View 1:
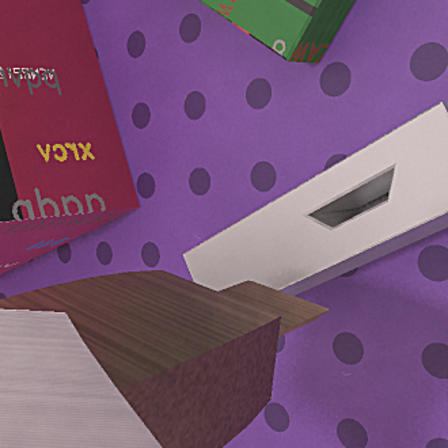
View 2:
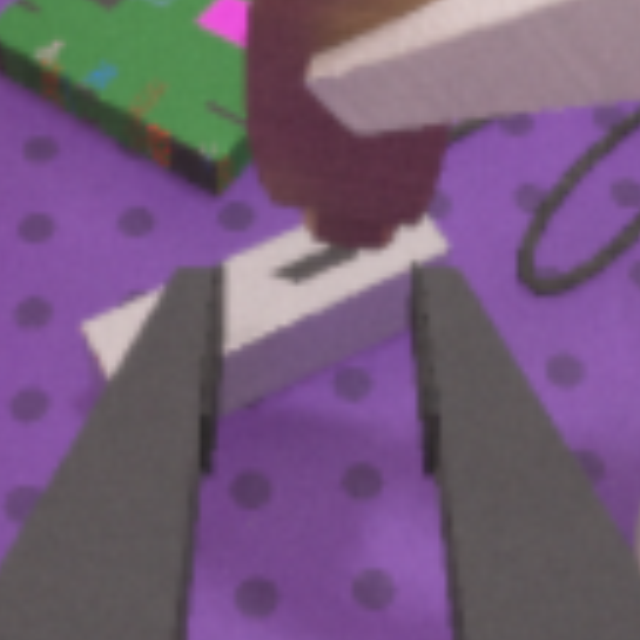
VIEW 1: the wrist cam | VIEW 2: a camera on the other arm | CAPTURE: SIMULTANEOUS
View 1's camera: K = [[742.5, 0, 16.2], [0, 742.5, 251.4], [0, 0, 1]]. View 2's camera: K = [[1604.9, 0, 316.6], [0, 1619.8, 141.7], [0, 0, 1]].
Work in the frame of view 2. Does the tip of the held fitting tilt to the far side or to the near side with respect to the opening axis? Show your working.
If it were straight, the held fitting would be seen about 36° from end-on
It's seen about 30° from end-on
Its tail end leans 36 - 30 = 6° to the near side, so its tip points to the far side
Final answer: Far side
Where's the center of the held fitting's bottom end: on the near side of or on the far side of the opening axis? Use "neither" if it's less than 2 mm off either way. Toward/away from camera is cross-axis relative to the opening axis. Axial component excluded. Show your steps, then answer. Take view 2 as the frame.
View 2: tip at (348, 240), opening at (321, 259)
View 1: tip at (287, 301), opening at (352, 203)
Let g be the gap along the axis, d the offset away from view 2's camera, and s the offset to the right in view 2
s ≈ 4.5 mm
In view 2 it looks 3.1 mm out along the axis: 0.57 g + 0.82 d - 0.01 s = 3.1
In view 1 it looks 14.9 mm across the axis (down is positive): -0.98 d + 0.19 s = 14.9
Solving: g = 26.1 mm, d = -14.3 mm
Final answer: Near side
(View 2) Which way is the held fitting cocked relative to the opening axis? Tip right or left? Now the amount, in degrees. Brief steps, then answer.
Tip at (348, 240)
50 mm back along its center line: (356, 61)
If it were straight, that would be at (354, 33)
The difference has a component of 2.7 px right
At about 7.11 px/mm, that's 2.7 / 7.11 = 0.4 mm
Its tail end leans asin(0.4 / 50) = 0° that way
Final answer: 0°
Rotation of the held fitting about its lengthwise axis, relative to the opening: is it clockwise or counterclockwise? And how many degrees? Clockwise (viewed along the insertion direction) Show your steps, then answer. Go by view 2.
Across its tip, its midline runs from (305, 233) to (390, 248)
Matched to the opening, that would run from (310, 259) to (385, 223)
So it's rolled about 39° clockwise
Final answer: Clockwise, 39°
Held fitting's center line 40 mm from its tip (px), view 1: (115, 371)
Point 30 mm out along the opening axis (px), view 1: (252, 217)
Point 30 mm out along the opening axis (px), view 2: (322, 157)
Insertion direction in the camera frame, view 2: [0.00, 0.63, 0.78]
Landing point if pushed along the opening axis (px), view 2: (345, 326)
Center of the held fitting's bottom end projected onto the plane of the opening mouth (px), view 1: (371, 280)
